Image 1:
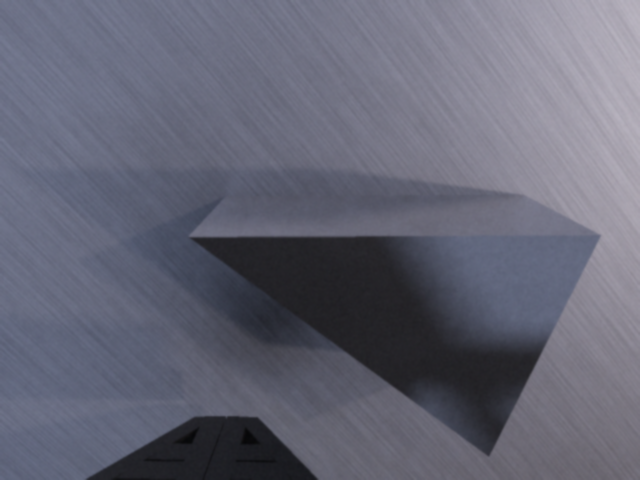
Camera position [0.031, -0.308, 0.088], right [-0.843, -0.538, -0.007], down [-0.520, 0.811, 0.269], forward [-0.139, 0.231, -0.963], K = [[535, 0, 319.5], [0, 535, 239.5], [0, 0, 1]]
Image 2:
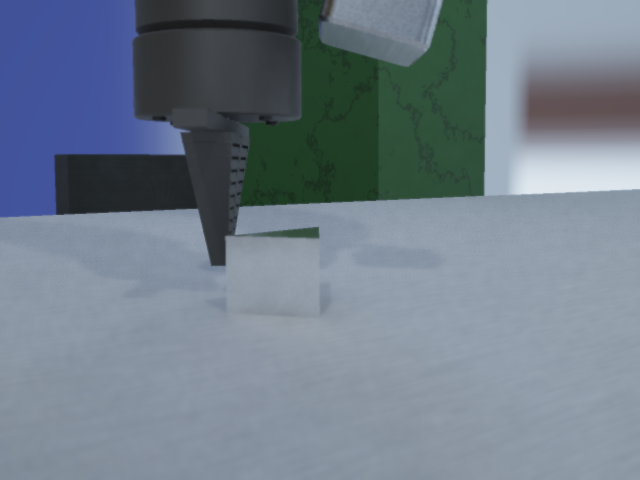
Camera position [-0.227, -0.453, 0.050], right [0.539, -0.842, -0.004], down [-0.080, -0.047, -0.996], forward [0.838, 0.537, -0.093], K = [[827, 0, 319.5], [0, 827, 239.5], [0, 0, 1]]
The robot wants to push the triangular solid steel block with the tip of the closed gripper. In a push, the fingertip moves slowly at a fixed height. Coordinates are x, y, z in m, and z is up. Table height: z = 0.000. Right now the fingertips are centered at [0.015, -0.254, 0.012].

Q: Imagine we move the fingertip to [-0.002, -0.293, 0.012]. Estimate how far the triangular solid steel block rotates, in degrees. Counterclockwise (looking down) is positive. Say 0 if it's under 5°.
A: 38

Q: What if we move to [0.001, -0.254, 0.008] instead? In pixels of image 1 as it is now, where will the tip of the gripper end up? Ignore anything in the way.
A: [300, 456]
